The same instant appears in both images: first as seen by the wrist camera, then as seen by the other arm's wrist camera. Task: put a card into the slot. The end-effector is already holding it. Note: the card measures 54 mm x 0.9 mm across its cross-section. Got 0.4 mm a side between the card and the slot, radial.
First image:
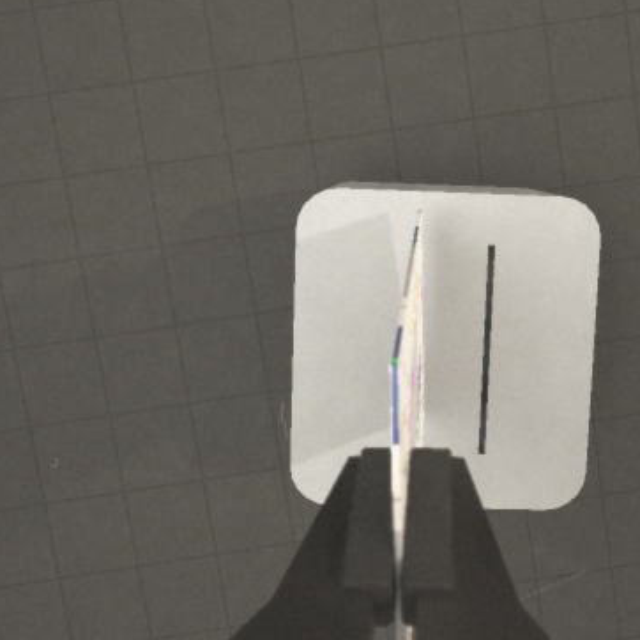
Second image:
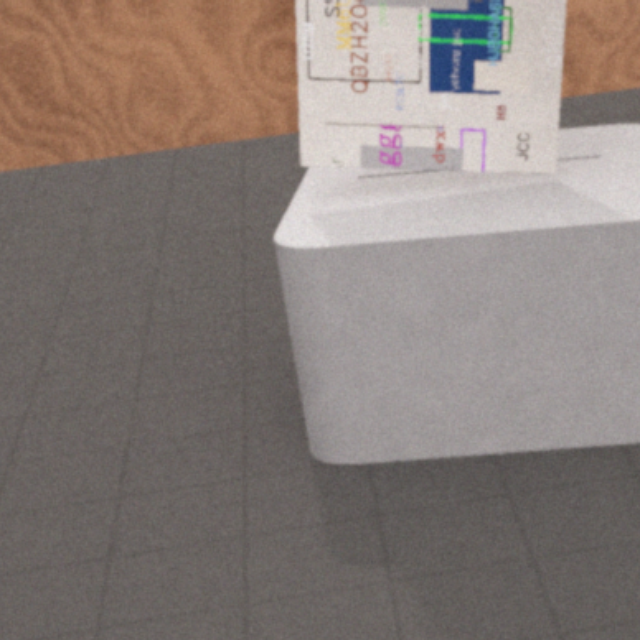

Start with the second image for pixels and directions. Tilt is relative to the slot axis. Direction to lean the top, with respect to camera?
Away from the camera.
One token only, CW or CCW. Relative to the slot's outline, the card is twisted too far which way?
CCW
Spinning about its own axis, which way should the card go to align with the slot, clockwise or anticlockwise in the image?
It should go clockwise.
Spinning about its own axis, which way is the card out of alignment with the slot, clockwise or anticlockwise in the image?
It's out anticlockwise.
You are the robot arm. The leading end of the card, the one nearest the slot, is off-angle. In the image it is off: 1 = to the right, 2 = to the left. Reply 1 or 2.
2
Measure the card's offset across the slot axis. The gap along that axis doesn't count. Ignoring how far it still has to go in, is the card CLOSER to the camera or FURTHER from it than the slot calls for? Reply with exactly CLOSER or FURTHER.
CLOSER
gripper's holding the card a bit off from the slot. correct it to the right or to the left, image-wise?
to the right
